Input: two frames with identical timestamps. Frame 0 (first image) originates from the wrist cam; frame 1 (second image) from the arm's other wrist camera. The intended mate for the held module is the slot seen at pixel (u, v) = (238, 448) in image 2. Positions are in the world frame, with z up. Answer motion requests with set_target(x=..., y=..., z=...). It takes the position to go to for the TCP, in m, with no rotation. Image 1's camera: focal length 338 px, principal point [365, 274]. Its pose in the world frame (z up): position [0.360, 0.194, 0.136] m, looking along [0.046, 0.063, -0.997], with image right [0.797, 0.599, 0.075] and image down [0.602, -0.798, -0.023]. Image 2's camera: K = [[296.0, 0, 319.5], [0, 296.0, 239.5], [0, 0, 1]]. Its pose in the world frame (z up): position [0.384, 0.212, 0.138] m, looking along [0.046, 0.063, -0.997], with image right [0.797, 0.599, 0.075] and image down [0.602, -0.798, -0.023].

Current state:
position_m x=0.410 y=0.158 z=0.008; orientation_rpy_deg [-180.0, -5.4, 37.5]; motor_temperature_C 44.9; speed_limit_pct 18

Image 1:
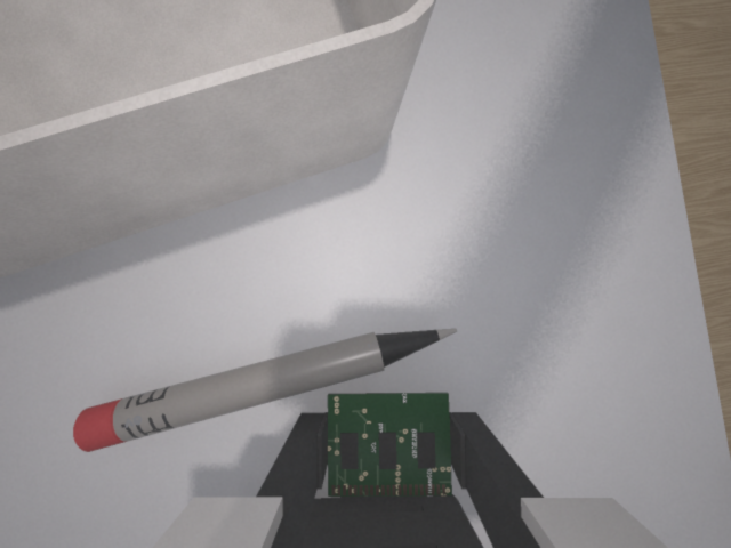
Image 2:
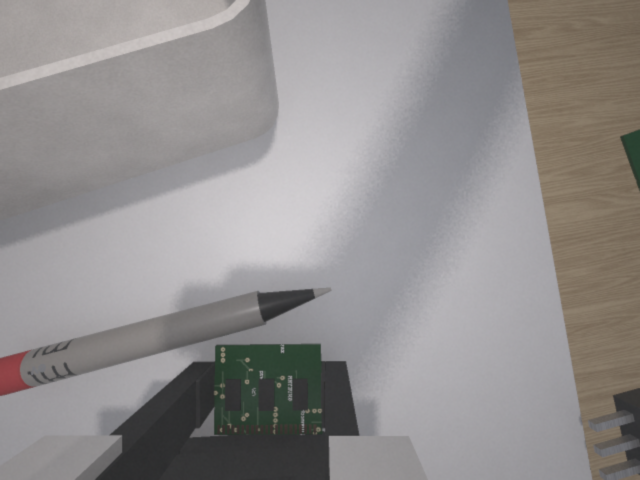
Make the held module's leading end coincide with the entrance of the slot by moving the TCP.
set_target(x=0.403, y=0.148, z=0.011)
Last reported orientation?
[-180.0, -5.4, 37.5]
